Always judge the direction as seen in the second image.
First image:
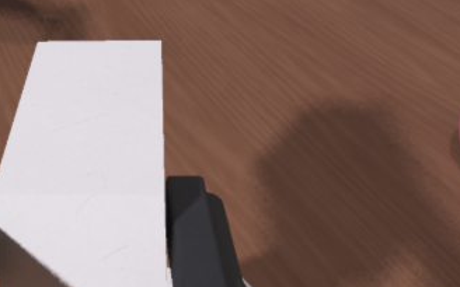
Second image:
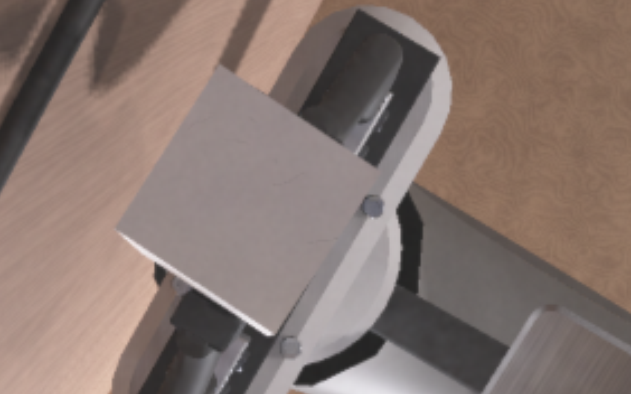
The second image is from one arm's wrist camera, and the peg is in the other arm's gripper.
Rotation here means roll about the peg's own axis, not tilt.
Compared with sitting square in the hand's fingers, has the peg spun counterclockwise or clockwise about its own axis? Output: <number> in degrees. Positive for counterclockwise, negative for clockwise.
-3

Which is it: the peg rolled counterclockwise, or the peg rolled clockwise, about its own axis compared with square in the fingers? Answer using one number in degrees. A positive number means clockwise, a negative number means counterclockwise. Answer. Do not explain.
3
